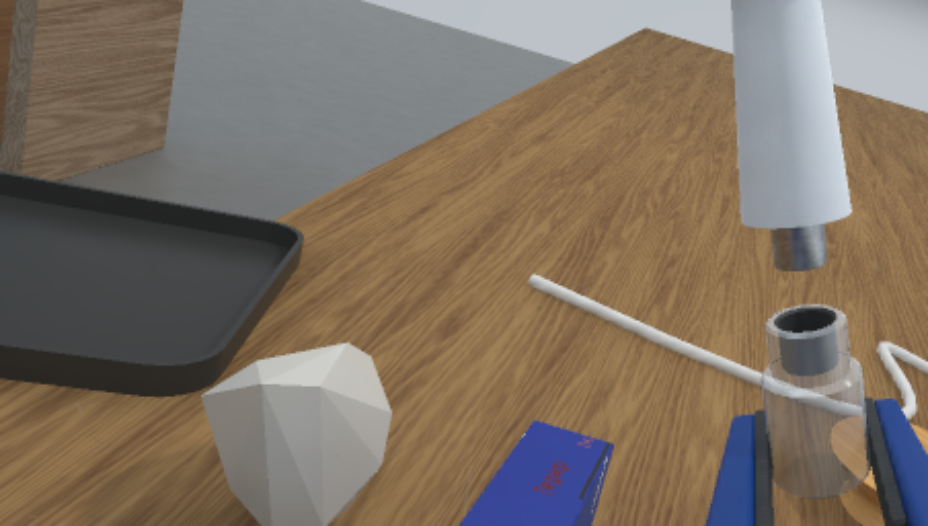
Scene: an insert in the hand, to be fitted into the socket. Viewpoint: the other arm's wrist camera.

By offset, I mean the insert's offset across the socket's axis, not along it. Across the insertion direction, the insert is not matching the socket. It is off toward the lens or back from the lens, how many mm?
Toward the lens, 2.3 mm.
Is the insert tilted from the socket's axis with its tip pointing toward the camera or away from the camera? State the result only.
Toward
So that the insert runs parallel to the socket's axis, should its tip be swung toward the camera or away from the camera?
Away
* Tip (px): (801, 264)
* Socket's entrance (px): (805, 319)
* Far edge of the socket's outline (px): (804, 308)
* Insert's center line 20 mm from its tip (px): (786, 115)
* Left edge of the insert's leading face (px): (773, 267)
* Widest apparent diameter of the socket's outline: 58 px
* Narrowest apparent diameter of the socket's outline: 23 px
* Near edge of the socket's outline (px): (806, 330)
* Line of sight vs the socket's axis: 67°
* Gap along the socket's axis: 8.8 mm
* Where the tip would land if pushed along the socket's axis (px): (807, 325)
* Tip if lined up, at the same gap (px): (799, 258)
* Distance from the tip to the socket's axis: 2.3 mm
